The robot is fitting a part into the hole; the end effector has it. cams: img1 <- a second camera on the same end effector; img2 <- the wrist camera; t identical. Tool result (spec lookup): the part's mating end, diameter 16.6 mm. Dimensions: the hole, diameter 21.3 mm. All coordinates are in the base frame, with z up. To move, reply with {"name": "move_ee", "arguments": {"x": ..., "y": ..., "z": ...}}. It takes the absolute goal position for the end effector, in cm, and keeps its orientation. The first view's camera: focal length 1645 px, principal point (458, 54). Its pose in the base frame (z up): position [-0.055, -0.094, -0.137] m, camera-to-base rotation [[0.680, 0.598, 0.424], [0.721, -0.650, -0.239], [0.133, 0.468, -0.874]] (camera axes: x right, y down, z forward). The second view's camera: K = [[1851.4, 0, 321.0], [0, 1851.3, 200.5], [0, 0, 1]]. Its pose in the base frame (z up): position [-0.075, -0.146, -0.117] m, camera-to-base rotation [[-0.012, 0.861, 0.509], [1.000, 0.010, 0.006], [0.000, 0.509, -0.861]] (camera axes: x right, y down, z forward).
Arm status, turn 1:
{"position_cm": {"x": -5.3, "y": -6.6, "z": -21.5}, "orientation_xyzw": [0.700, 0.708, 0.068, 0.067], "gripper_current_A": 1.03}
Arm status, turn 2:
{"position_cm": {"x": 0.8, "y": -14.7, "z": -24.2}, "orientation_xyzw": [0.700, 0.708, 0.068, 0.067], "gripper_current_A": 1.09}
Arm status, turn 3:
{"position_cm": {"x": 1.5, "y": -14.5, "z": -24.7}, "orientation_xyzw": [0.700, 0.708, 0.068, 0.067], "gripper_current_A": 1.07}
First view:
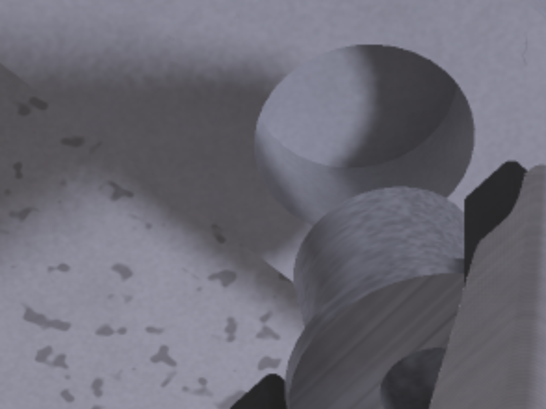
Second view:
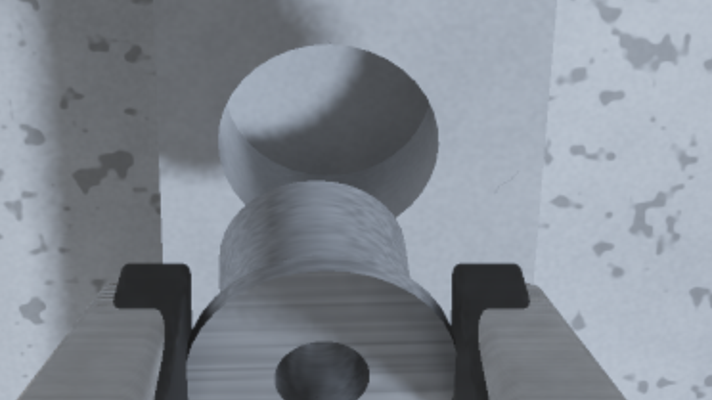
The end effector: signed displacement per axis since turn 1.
{"x": 6.8, "y": -7.9, "z": -3.2}
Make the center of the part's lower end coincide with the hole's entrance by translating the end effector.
{"name": "move_ee", "arguments": {"x": 1.3, "y": -14.4, "z": -26.4}}
